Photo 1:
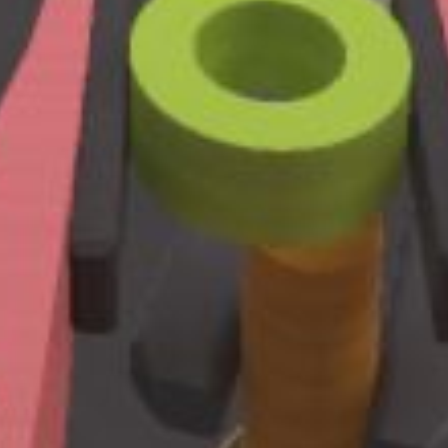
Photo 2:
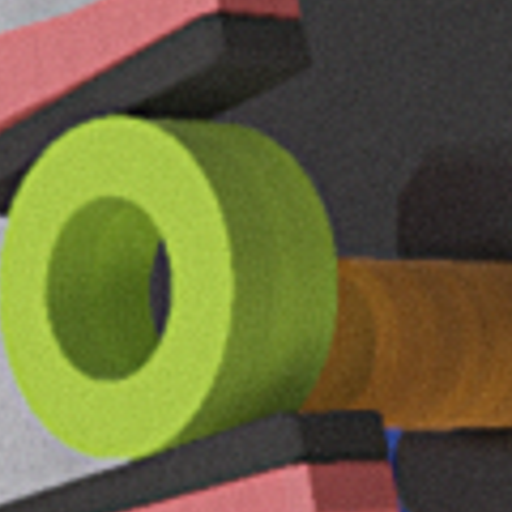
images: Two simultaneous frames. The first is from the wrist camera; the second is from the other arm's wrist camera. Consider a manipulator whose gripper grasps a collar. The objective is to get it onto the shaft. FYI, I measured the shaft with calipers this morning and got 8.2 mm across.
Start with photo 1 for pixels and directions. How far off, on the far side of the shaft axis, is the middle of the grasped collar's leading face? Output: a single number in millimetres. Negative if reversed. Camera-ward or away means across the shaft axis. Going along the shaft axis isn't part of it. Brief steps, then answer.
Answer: Photo 1: leading end at [265, 143], shaft at [313, 204]
Photo 2: leading end at [213, 289], shaft at [321, 343]
Let g be the gap along the axis, d the offset away from photo 1's camera, and s the offset to the right in photo 1
s ≈ -2.8 mm
In photo 1 it looks 2.9 mm out along the axis: 0.72 g + 0.7 d + 0.01 s = 2.9
In photo 2 it looks 4.8 mm out along the axis: 0.71 g - 0.69 d - 0.14 s = 4.8
Solving: g = 5.1 mm, d = -1.1 mm
Answer: -1.1
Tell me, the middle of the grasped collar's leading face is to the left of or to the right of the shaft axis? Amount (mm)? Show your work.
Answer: Leading end at [265, 143], shaft at [313, 204]
Gap along the axis ≈ 5.1 mm
Pushed straight on, it lands at [264, 215]
Its miss has a component of 48.0 px left
Scale that way ≈ 17.24 px/mm
Offset = 48.0 / 17.24 = 2.8 mm
Answer: Left, 2.8 mm
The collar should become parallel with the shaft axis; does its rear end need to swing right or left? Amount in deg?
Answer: Left, 1 degree
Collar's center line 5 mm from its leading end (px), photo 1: [268, 70]
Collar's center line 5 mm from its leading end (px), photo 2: [130, 289]
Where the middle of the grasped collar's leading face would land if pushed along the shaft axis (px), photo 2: [296, 291]
